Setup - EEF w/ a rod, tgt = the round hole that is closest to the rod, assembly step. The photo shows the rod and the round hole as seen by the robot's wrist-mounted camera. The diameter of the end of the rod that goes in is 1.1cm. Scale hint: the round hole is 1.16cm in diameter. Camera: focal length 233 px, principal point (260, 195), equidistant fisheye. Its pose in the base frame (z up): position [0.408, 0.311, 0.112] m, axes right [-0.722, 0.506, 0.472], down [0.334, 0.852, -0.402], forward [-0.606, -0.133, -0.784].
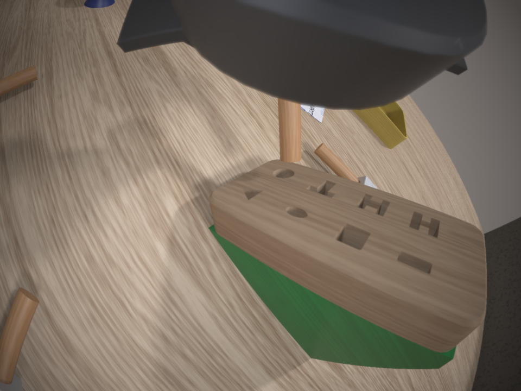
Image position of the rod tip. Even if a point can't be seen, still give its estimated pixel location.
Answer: (290, 158)
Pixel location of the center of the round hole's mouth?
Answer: (283, 173)
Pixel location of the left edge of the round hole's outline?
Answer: (273, 173)
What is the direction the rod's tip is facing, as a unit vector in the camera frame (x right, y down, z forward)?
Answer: [0.06, 0.88, 0.46]
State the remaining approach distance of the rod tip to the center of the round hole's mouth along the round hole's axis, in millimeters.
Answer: 9.8 mm
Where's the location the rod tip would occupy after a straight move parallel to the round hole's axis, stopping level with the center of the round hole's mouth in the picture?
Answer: (290, 175)
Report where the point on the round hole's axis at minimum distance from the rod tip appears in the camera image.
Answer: (283, 156)
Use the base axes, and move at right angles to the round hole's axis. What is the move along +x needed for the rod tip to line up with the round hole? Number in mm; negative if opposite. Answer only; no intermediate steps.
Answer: 0.2
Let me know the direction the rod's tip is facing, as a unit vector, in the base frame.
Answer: [-0.03, 0.72, -0.69]
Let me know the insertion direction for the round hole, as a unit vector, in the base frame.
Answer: [-0.08, 0.68, -0.73]
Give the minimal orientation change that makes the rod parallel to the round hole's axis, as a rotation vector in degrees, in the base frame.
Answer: [-3, 2, 2]
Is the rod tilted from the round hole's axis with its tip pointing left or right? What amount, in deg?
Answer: 1° right
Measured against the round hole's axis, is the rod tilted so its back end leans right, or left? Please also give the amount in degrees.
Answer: 1° left
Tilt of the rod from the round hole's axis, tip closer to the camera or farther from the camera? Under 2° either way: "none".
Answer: closer
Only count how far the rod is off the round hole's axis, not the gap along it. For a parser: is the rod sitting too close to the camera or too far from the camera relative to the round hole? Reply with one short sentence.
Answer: It is too close to the camera.
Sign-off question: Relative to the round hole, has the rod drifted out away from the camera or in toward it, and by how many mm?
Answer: In toward the camera, 3.0 mm
